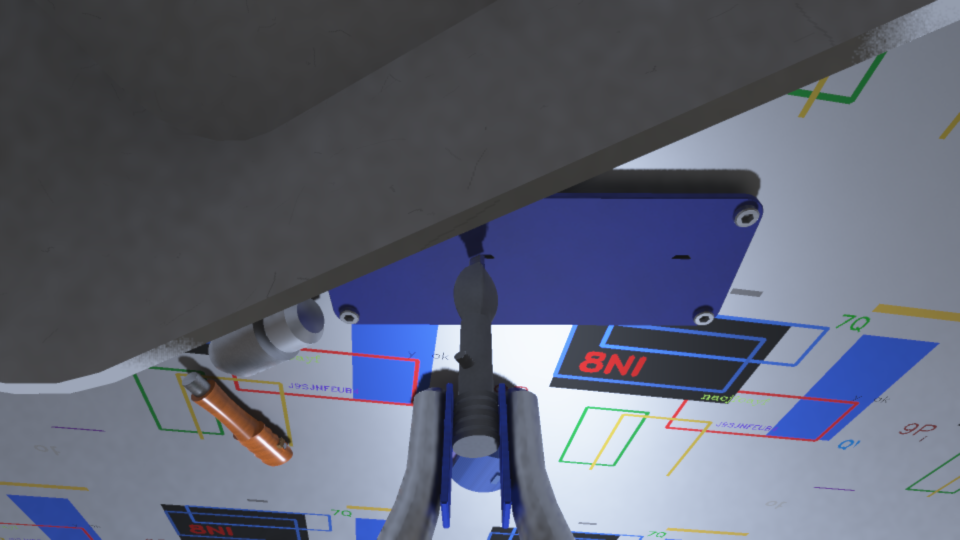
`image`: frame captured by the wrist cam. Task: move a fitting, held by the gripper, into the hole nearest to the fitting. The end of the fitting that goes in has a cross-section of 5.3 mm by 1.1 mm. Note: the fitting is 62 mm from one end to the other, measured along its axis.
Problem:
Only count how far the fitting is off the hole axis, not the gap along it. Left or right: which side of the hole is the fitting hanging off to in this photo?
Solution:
left

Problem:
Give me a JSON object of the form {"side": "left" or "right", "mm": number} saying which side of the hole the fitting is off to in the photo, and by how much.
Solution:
{"side": "left", "mm": 3}

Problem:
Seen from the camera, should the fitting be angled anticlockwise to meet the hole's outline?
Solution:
No

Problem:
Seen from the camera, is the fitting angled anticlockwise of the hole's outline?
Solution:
Yes
